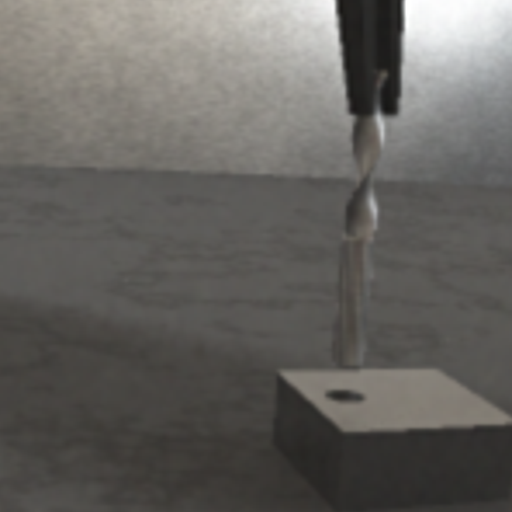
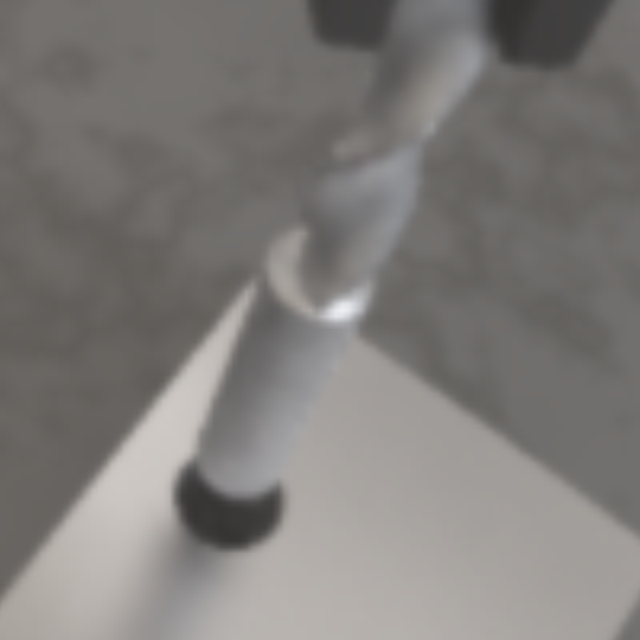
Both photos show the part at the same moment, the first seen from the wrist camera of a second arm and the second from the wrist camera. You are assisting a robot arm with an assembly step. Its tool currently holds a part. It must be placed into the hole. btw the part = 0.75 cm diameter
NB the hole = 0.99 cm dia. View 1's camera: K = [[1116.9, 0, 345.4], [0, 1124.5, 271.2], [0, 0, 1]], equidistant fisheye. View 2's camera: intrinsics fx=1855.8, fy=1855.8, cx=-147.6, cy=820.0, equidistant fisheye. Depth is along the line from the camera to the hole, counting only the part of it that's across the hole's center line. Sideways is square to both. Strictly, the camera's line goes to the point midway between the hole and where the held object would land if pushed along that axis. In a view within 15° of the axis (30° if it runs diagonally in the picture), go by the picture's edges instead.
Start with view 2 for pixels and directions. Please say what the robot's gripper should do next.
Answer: It's lined up and straight, so push it straight in.

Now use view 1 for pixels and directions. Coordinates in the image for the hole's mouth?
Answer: [345, 396]

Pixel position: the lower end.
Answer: [346, 365]

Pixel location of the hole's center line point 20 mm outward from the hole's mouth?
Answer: [353, 314]

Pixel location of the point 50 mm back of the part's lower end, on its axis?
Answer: [366, 153]

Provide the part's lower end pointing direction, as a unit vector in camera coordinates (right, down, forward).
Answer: [-0.09, 0.98, 0.18]

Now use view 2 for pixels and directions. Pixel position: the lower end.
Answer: [237, 459]

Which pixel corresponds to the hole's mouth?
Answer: [229, 497]

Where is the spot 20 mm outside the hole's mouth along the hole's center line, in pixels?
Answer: [277, 393]

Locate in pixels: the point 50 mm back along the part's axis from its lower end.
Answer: [393, 103]

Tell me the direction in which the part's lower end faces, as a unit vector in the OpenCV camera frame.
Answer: [0.00, 0.24, 0.97]

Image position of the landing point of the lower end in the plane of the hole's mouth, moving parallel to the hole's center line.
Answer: [220, 497]

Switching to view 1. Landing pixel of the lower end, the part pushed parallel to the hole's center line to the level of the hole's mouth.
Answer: [343, 396]
